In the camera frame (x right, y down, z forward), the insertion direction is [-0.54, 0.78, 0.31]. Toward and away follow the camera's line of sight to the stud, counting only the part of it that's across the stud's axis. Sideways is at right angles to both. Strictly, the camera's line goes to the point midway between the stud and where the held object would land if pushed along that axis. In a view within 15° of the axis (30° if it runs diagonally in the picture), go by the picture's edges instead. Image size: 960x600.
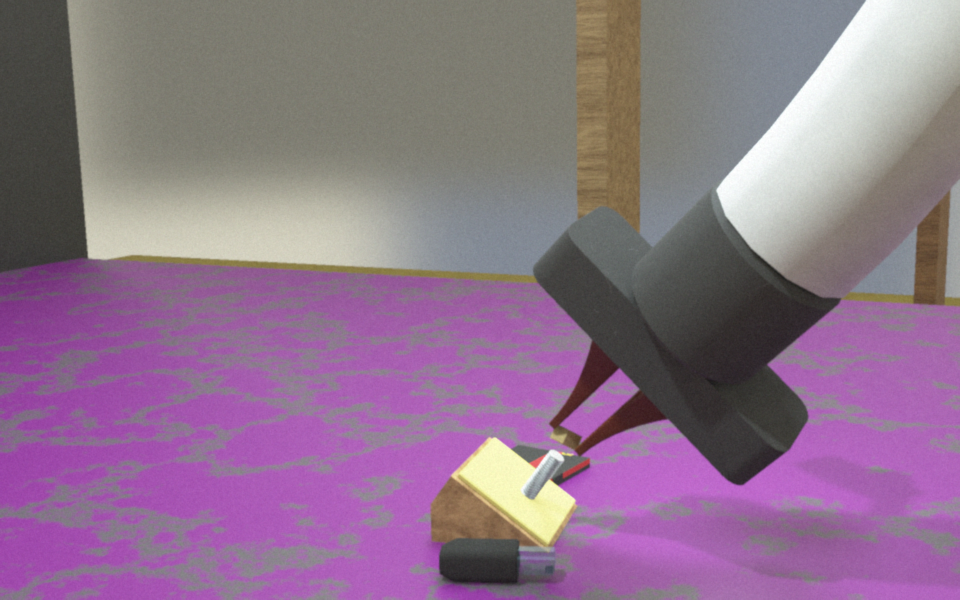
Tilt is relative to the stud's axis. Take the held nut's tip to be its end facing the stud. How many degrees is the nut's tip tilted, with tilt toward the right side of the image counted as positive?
10.9°

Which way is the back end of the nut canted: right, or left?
It's canted left.

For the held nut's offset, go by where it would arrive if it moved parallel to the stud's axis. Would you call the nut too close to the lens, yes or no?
Yes

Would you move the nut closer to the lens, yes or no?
No

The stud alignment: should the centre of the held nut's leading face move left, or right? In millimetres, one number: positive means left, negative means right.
-1.0

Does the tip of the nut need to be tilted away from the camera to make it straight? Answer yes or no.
yes

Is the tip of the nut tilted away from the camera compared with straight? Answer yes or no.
no

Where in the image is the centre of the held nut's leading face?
(562, 444)

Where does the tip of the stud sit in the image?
(557, 455)

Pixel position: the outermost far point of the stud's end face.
(559, 452)

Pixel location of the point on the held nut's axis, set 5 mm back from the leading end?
(567, 434)

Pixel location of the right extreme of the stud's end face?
(563, 460)

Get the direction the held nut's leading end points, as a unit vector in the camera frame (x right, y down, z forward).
[-0.45, 0.89, -0.10]

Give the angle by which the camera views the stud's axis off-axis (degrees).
67.7°

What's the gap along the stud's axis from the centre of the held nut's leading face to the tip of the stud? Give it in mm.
8.8 mm

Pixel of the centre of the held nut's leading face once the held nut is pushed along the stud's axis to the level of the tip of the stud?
(551, 458)
